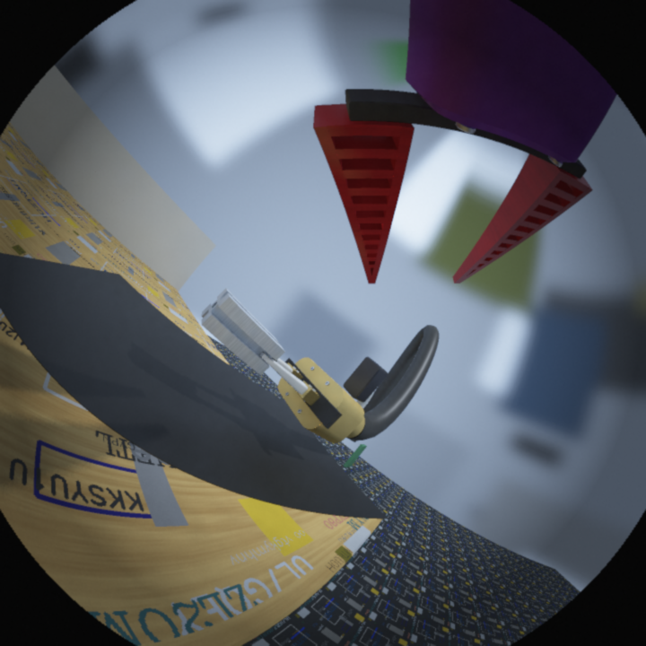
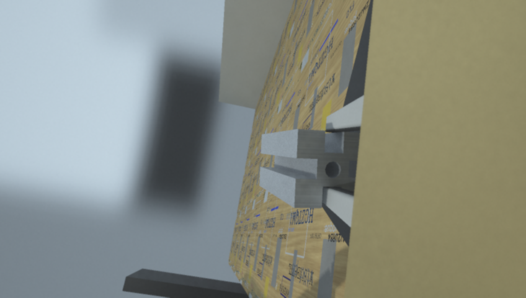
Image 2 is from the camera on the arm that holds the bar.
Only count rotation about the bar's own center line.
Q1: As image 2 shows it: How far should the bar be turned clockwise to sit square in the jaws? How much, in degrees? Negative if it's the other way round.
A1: +3
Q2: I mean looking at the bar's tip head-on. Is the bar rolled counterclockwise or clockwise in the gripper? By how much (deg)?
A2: Clockwise, 3°
